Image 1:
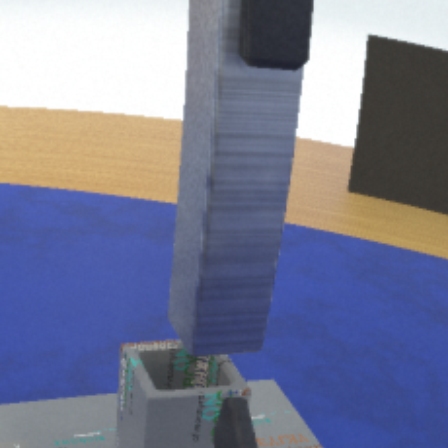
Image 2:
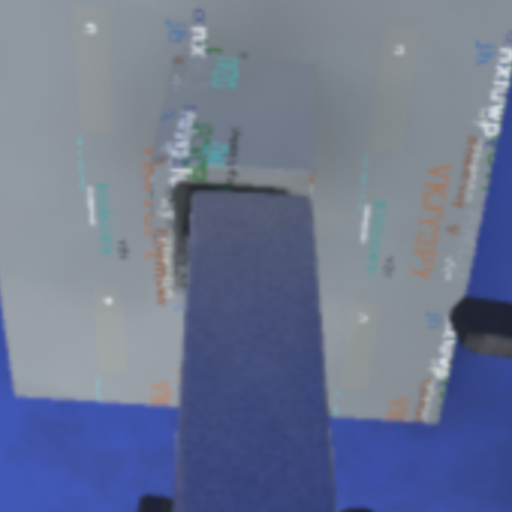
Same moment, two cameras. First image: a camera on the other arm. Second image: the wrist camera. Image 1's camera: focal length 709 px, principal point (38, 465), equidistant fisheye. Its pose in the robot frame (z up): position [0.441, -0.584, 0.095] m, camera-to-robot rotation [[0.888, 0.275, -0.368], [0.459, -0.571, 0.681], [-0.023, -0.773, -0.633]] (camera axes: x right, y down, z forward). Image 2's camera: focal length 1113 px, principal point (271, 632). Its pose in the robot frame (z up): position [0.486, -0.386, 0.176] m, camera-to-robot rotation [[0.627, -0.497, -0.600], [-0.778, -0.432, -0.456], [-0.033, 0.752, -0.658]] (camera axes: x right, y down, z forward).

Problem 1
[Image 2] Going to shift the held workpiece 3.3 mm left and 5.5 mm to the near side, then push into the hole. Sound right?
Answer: Not yet. That move goes the wrong way. Tilt the held workpiece's tail end 3° left, pivoting on its tip. Move the held workpiece 3.3 mm left and 5.5 mm to the far side. Then slide it straight in.

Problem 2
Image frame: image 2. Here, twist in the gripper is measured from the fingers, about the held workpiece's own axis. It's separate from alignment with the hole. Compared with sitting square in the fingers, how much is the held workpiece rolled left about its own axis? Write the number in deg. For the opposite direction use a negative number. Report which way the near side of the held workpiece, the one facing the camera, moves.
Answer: 0

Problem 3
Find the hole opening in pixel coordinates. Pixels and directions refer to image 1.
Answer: (184, 364)

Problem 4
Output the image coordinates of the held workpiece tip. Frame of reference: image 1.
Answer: (213, 335)

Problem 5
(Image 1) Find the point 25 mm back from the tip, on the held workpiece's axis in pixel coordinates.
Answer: (226, 239)

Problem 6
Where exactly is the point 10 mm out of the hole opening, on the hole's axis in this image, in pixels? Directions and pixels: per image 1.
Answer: (187, 329)

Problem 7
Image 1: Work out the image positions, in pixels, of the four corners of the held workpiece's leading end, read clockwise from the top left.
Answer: (170, 320), (233, 316), (258, 352), (192, 357)

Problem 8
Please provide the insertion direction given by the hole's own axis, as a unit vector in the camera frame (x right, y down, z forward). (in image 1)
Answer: [0.02, 0.77, 0.63]

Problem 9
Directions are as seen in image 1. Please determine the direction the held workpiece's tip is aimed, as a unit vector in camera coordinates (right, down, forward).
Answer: [0.02, 0.74, 0.67]

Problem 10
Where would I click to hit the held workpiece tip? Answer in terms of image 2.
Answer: (250, 245)

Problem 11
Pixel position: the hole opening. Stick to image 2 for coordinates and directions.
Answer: (230, 242)

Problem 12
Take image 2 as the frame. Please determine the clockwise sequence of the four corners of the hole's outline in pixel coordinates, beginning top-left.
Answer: (171, 183), (291, 191), (283, 297), (173, 290)

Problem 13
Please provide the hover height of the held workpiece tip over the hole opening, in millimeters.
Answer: 9.8

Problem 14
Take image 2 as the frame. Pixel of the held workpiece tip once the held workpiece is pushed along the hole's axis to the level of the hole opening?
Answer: (252, 213)

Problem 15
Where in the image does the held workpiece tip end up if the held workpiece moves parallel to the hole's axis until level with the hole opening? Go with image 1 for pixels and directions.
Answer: (209, 370)

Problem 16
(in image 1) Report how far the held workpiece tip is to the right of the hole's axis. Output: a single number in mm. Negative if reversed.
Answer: 6.3

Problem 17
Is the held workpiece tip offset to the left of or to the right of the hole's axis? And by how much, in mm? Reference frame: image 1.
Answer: 6.3 mm right

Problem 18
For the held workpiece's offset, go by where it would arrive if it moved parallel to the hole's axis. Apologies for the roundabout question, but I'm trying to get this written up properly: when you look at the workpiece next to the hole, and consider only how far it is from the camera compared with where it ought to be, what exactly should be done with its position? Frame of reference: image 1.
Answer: Move it farther from the camera

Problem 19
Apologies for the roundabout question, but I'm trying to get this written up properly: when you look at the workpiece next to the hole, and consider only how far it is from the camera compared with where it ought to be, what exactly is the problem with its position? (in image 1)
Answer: It's too close to the camera
